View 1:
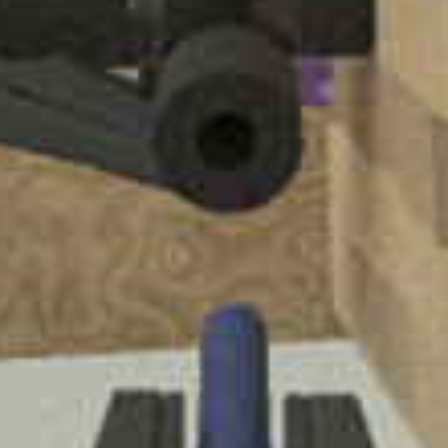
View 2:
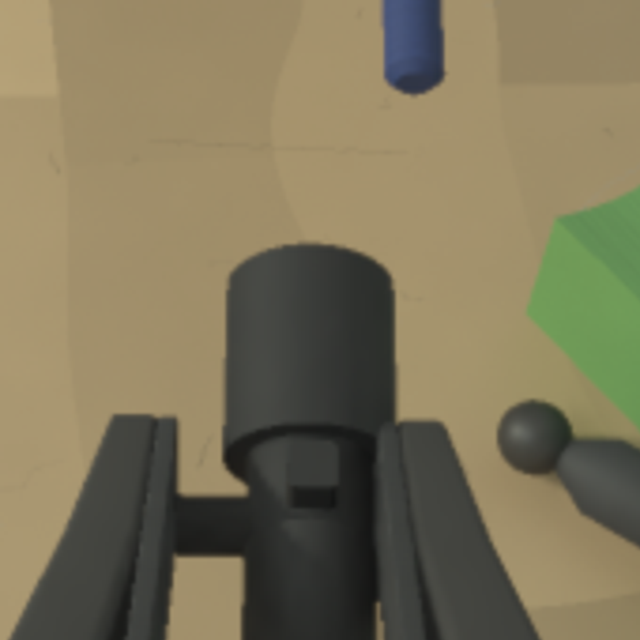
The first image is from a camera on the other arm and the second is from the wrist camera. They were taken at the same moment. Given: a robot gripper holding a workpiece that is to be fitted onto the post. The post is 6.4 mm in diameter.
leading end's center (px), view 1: (227, 142)
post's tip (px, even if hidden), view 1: (234, 328)
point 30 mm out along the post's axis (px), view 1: (234, 225)
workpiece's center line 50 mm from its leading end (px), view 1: (228, 27)
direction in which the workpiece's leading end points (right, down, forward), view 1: [-0.09, 0.29, -0.95]
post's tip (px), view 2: (414, 84)
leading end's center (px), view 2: (310, 284)
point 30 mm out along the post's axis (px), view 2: (423, 333)
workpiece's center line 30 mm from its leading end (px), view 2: (309, 572)
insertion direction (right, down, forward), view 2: [0.06, -0.84, 0.54]
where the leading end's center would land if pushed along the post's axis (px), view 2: (310, 76)
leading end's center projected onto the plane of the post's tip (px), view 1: (226, 221)
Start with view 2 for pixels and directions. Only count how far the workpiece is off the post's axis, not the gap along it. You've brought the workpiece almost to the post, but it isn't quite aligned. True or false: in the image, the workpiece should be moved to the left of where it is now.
False
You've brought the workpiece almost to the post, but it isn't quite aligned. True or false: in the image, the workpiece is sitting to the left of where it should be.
True
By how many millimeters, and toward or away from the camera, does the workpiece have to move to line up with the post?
1.8 mm away from the camera.
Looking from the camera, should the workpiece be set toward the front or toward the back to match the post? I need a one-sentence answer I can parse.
It should be set toward the back.
